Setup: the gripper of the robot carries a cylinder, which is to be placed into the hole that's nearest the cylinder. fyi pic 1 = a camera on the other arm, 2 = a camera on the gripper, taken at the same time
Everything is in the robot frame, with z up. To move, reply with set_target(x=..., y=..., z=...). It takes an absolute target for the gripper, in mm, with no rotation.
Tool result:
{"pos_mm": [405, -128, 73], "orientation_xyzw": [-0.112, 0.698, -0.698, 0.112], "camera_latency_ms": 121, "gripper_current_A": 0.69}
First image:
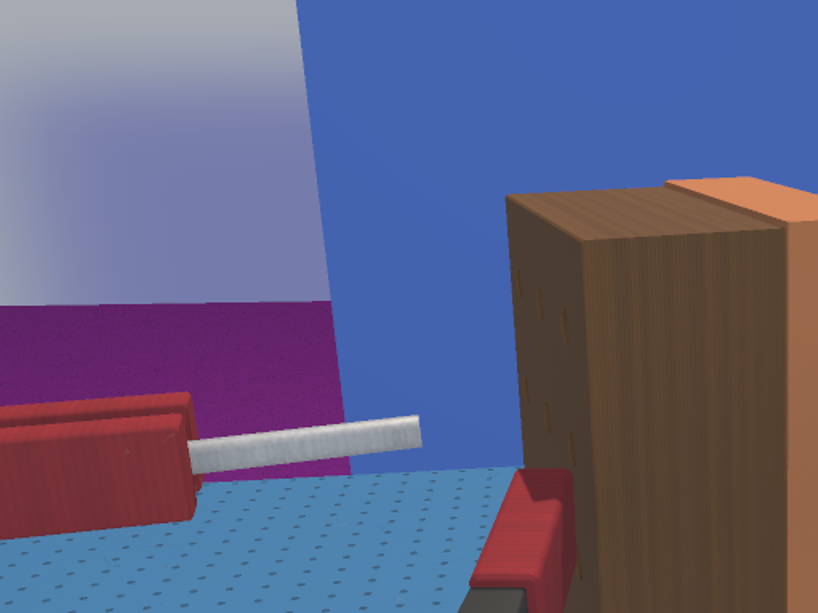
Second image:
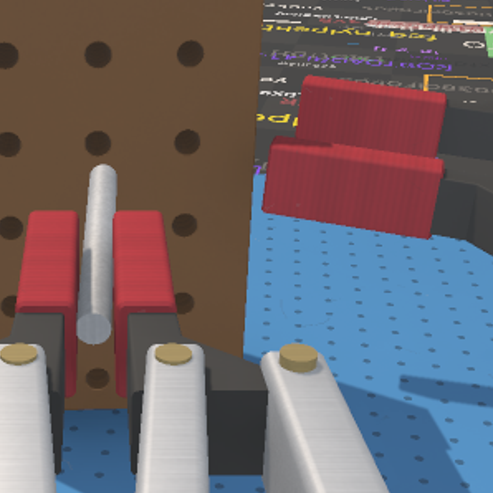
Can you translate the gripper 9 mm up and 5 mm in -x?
set_target(x=400, y=-128, z=82)
